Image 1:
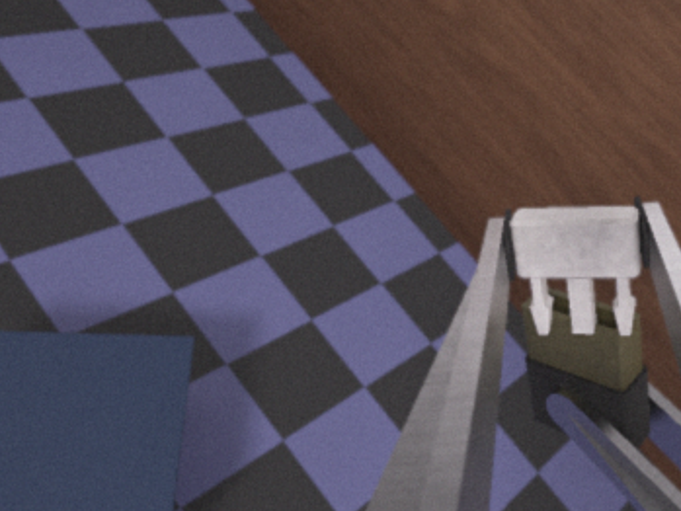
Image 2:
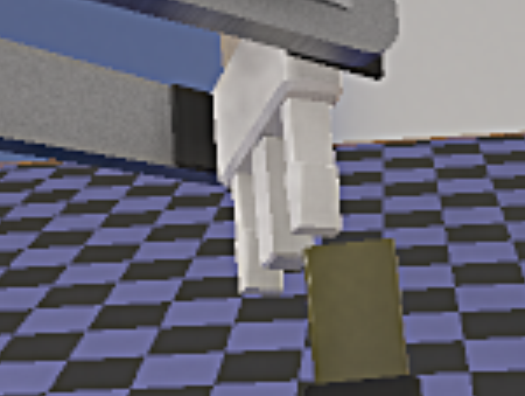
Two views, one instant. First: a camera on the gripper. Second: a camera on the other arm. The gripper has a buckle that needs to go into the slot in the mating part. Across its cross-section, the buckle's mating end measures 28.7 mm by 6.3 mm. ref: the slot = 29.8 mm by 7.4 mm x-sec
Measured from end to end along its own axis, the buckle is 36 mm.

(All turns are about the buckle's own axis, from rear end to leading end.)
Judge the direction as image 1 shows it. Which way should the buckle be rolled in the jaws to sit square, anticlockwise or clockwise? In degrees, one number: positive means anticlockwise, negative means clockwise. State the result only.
11
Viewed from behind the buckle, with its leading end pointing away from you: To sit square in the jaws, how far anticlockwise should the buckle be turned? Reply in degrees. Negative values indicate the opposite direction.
11
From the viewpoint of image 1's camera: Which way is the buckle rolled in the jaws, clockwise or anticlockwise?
clockwise
